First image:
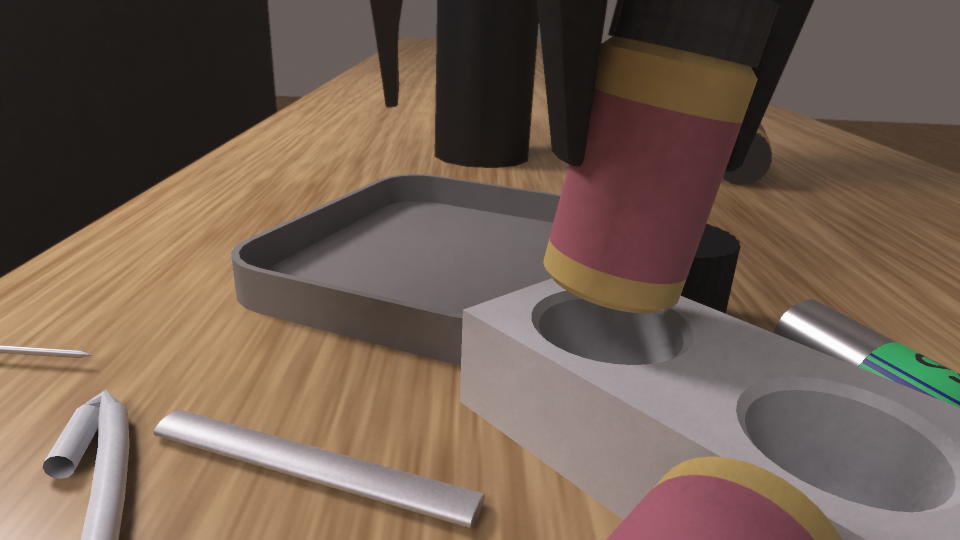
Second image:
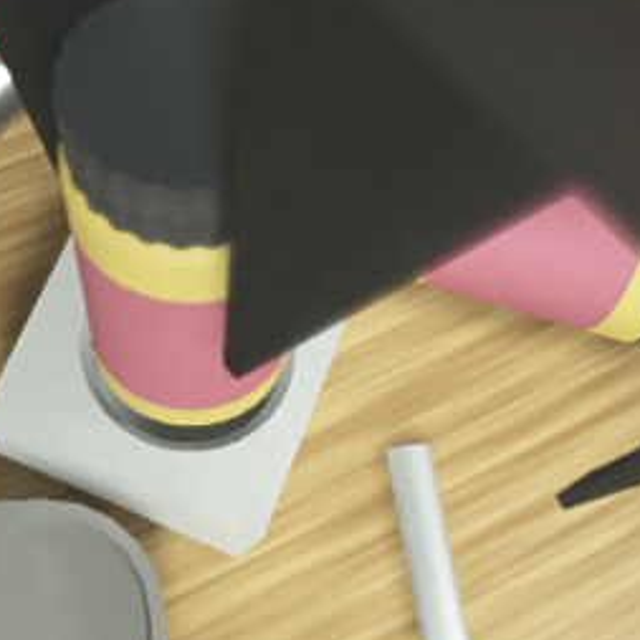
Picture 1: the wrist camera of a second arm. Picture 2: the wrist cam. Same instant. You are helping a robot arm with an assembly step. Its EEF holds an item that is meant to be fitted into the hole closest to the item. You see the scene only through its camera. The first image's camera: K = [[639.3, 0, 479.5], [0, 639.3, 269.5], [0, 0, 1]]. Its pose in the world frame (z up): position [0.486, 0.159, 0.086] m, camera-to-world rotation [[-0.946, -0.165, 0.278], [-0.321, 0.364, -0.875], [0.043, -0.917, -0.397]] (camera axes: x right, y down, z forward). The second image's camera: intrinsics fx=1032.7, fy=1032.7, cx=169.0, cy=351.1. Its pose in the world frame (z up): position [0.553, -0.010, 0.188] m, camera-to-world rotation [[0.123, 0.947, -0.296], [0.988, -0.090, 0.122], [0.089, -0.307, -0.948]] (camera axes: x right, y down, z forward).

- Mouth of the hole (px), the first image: (610, 322)
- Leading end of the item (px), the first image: (608, 285)
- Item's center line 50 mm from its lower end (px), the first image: (673, 73)
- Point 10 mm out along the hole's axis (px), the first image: (616, 285)
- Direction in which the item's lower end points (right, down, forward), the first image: [-0.21, 0.91, 0.36]
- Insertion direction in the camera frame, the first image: [-0.04, 0.92, 0.40]
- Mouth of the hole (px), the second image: (188, 345)
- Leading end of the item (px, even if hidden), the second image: (190, 339)
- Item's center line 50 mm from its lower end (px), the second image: (191, 163)
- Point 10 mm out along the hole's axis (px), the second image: (194, 326)
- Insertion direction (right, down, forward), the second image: [-0.09, 0.31, 0.95]
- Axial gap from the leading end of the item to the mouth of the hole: 9.3 mm
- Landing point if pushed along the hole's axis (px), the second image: (185, 355)
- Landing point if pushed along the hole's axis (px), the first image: (603, 319)

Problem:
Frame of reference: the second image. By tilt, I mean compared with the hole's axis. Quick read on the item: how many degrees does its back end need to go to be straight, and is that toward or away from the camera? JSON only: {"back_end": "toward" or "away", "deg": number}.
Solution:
{"back_end": "toward", "deg": 6}

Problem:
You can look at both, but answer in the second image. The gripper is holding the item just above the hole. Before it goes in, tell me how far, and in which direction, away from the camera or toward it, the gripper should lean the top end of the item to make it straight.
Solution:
6 degrees, toward the camera

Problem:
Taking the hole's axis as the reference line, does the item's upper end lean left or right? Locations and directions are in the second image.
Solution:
Left

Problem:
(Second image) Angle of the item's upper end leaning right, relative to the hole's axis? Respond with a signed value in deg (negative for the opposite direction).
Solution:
-8

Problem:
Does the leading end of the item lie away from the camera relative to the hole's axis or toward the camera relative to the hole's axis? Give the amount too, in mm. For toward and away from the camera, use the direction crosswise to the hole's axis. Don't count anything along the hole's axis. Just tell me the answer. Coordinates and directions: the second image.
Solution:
Toward, 2.1 mm

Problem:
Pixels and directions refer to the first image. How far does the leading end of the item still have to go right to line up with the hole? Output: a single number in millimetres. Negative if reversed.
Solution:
+1.8
